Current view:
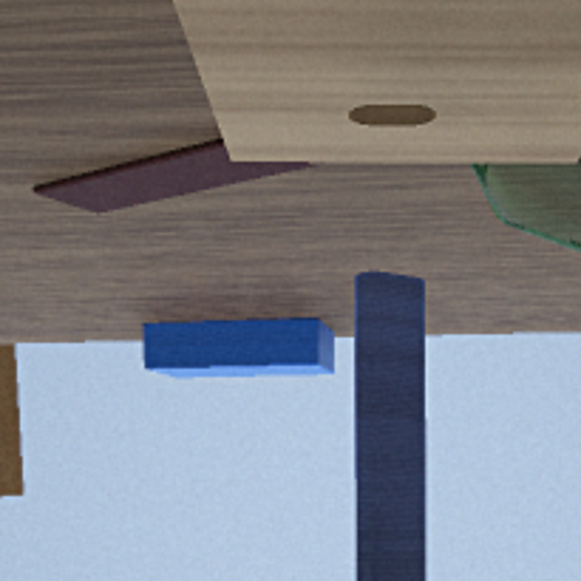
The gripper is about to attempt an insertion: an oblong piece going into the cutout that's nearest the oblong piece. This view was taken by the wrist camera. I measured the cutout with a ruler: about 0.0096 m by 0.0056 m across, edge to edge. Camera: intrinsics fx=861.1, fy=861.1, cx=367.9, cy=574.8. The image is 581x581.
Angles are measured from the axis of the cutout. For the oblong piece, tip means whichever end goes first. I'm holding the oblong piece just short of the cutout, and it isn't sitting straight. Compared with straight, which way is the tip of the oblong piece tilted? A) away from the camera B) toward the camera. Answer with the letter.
A
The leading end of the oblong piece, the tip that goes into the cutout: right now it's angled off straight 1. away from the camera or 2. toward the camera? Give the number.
1
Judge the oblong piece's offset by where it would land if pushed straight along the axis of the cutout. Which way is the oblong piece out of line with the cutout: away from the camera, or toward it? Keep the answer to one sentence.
It is out of line away from the camera.
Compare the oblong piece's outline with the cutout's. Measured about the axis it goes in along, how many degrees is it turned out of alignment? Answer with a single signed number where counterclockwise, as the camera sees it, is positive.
-22 degrees
